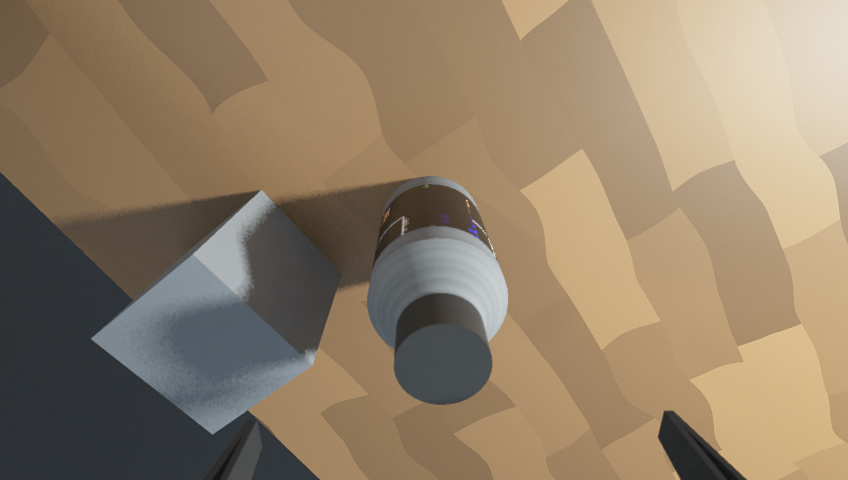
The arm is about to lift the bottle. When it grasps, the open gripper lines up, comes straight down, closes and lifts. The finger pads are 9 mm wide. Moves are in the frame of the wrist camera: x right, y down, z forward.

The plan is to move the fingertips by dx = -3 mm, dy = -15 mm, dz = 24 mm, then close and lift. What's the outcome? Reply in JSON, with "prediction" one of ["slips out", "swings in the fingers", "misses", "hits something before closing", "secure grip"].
{"prediction": "secure grip"}

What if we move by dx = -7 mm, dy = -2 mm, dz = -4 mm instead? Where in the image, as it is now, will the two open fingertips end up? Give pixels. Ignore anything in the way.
[224, 431] and [640, 422]

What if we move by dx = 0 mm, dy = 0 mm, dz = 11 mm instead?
[273, 417] and [641, 409]
